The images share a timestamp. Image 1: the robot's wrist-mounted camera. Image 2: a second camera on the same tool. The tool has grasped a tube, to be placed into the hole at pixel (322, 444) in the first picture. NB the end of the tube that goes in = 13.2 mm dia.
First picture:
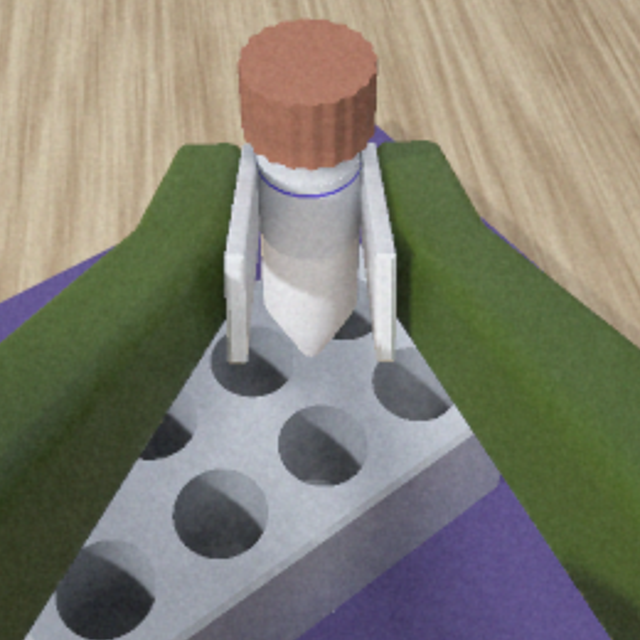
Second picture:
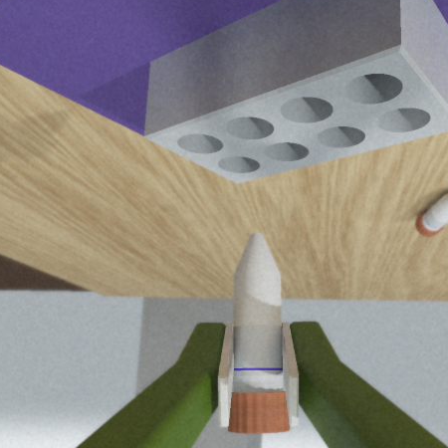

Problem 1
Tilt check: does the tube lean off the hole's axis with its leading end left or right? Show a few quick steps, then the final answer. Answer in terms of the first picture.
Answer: Leading end at (311, 346)
50 mm back along its center line: (308, 85)
If it were straight, that would be at (328, 87)
The difference has a component of 20.3 px left
At about 8.36 px/mm, that's 20.3 / 8.36 = 2.4 mm
Its rear end leans asin(2.4 / 50) = 3° that way, so its leading end points right
So: right
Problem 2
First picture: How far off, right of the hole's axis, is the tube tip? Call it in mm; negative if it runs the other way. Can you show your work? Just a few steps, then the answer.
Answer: Leading end at (311, 346), hole at (322, 444)
Gap along the axis ≈ 36.2 mm
Pushed straight in, it lands at (302, 482)
Its miss has a component of 17.3 px left
Scale that way ≈ 5.97 px/mm
Offset = 17.3 / 5.97 = 2.9 mm
So: -2.9
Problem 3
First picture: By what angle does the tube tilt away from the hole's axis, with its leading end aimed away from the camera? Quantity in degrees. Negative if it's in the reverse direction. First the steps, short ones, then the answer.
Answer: If it were straight, the tube would be seen about 37° from end-on
It's seen about 37° from end-on
Its rear end leans 37 - 37 = 0°
So: 0
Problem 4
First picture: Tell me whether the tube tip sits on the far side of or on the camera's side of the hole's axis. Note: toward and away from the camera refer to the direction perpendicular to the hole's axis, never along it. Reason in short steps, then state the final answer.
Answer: The first picture: leading end at (311, 346), hole at (322, 444)
The second picture: leading end at (256, 234), hole at (249, 128)
Let g be the gap along the axis, d the offset away from the first picture's camera, and s the offset to the right in the first picture
s ≈ -2.9 mm
In the first picture it looks 13.2 mm out along the axis: 0.53 g + 0.85 d + 0.01 s = 13.2
In the second picture it looks 29.2 mm out along the axis: 0.89 g + 0.45 d - 0.02 s = 29.2
Solving: g = 36.3 mm, d = -7.1 mm
So: camera's side
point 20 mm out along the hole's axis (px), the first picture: (328, 373)
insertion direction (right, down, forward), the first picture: [-0.03, 0.79, 0.61]
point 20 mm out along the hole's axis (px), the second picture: (247, 189)
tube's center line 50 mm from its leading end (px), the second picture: (258, 415)
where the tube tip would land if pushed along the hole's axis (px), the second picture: (260, 118)
